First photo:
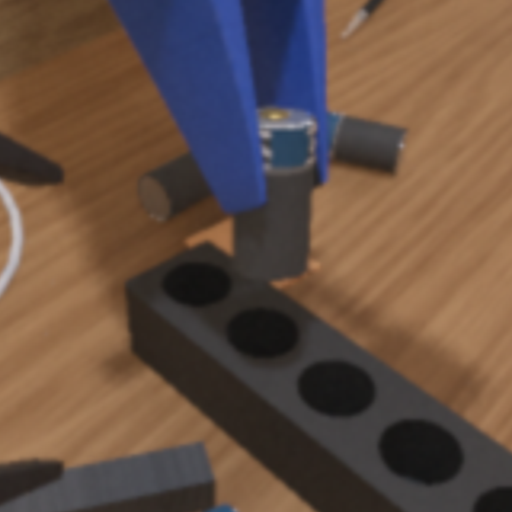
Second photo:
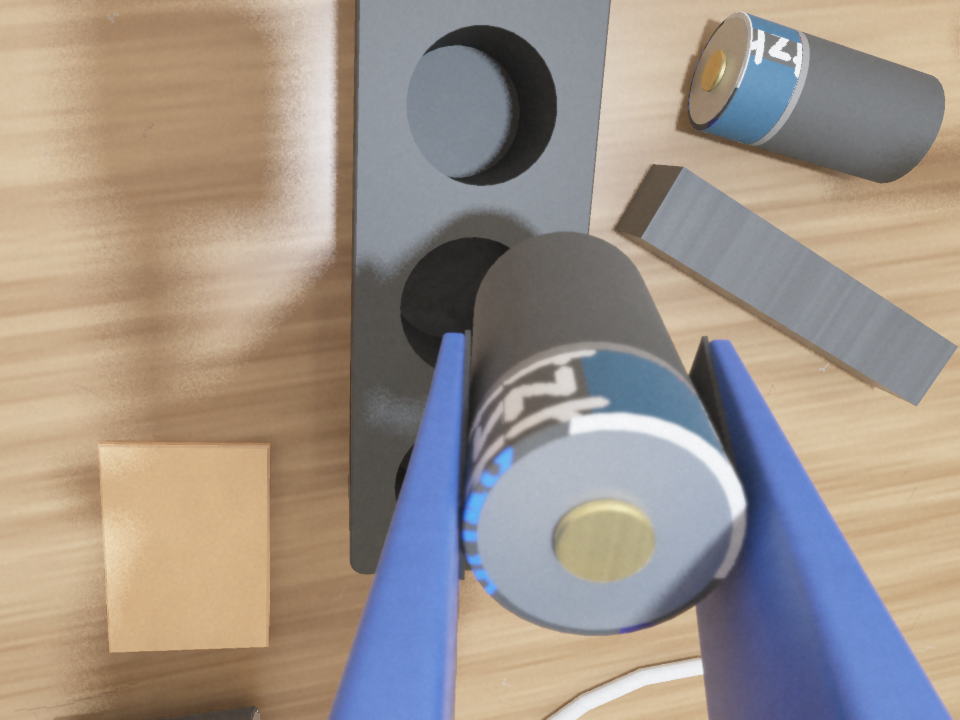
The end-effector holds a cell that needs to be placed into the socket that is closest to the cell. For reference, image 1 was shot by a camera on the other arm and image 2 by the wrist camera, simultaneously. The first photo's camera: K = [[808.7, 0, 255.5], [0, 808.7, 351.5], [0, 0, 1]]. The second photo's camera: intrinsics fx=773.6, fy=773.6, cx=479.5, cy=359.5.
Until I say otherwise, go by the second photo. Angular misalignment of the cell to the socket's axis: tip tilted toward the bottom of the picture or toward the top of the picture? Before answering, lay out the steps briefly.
Tip at (561,314)
50 mm back along its center line: (603,537)
If it were straight, that would be at (712,437)
The difference has a component of 101.6 px toward the bottom of the picture
At about 10.2 px/mm, that's 101.6 / 10.2 = 10.0 mm
Its tail end leans asin(10.0 / 50) = 12° that way, so its tip points toward the top of the picture
So: Up
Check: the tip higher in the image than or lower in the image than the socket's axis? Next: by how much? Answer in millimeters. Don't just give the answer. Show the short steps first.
Tip at (561,314), socket at (471,309)
Gap along the axis ≈ 40.0 mm
Pushed straight in, it lands at (507,270)
Its miss has a component of 37.2 px toward the top of the picture
Scale that way ≈ 4.96 px/mm
Offset = 37.2 / 4.96 = 7.5 mm
So: Higher, 7.5 mm
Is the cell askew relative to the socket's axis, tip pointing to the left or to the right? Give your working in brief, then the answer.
Tip at (561,314)
50 mm back along its center line: (603,537)
If it were straight, that would be at (712,437)
The difference has a component of 94.2 px to the left
At about 10.58 px/mm, that's 94.2 / 10.58 = 8.9 mm
Its tail end leans asin(8.9 / 50) = 10° that way, so its tip points to the right
So: Right
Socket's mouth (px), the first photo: (262,332)
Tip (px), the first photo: (270,266)
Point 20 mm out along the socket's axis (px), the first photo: (265,292)
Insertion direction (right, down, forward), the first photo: [-0.04, 0.71, 0.70]
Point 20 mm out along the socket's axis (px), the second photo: (489,333)
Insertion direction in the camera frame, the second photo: [-0.17, -0.27, 0.95]
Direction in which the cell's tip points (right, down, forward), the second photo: [0.01, -0.46, 0.89]
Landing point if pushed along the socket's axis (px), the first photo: (264,351)
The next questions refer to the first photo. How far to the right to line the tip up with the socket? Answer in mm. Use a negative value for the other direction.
-1.1
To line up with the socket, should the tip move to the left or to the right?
Left
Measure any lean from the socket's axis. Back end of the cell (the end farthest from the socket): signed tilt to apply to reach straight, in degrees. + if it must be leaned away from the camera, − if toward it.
-15°
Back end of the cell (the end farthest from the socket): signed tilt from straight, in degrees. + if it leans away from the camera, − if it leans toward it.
15°
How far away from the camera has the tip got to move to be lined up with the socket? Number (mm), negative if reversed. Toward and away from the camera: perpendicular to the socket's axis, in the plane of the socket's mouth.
10.3
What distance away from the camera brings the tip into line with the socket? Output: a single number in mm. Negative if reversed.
10.3
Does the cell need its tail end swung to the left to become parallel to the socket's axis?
No
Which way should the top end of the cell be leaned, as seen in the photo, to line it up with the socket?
Right
